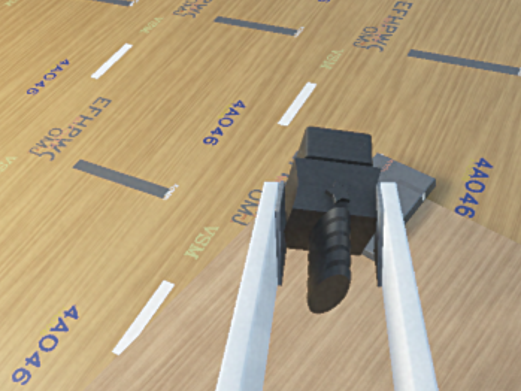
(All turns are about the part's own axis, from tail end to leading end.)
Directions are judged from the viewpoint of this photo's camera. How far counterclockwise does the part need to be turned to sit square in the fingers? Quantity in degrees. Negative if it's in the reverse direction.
+13
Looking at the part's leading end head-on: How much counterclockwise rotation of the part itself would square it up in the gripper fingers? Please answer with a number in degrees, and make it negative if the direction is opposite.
-13
